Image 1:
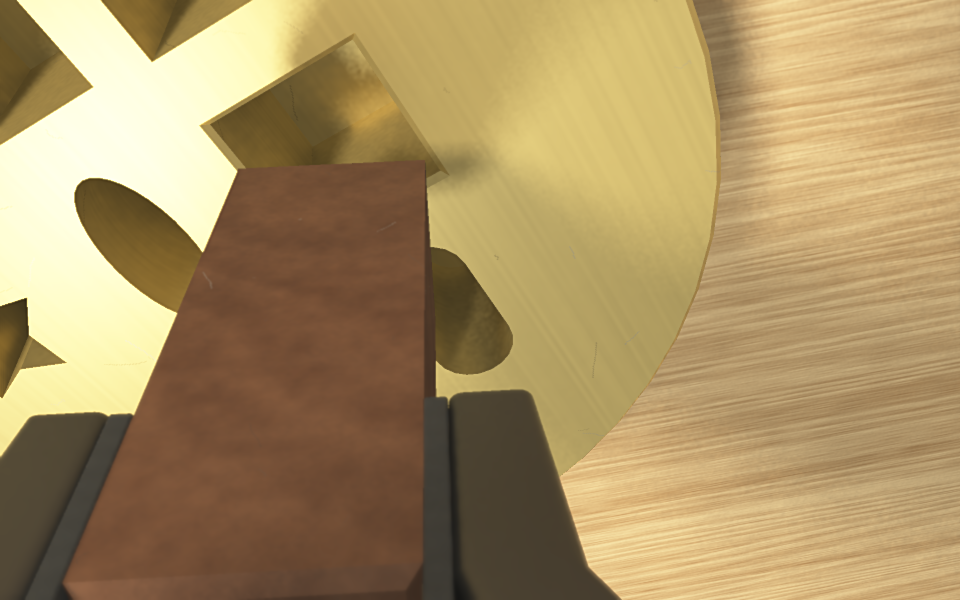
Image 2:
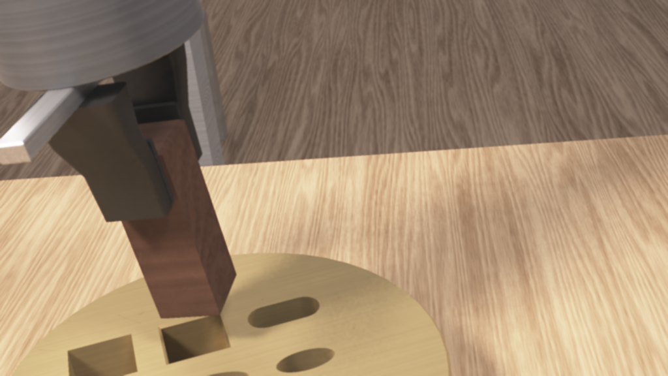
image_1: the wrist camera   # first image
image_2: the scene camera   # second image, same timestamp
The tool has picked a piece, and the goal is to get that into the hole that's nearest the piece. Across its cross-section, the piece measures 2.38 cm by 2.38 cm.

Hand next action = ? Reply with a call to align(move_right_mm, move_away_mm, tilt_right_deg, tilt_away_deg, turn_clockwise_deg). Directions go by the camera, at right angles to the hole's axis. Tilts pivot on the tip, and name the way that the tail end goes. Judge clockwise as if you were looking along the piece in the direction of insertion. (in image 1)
align(-2.0, -4.7, 4, 5, -27)

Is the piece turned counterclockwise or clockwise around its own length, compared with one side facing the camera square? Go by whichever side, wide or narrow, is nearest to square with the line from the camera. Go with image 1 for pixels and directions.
counterclockwise
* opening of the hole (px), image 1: x=328, y=151
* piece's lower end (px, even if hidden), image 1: x=342, y=242
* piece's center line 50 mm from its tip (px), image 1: x=300, y=501
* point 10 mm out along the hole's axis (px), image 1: x=327, y=185
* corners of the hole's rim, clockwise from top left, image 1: x=209, y=127, x=352, y=42, x=440, y=173, x=307, y=246
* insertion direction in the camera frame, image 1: [-0.11, -0.60, 0.79]
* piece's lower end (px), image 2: x=200, y=298
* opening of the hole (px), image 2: x=194, y=335
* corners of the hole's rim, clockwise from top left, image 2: x=160, y=326, x=219, y=311, x=231, y=345, x=168, y=362
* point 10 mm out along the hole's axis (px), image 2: x=190, y=315
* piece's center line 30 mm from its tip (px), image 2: x=176, y=234
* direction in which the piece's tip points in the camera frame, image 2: [0.21, 0.84, 0.51]
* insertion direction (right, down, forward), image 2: [0.10, 0.88, 0.47]
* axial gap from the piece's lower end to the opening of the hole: 16.9 mm
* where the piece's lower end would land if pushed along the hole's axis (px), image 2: x=208, y=333
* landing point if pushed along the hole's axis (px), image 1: x=342, y=180

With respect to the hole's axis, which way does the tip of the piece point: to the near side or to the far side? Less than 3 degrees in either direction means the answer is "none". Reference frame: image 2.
none
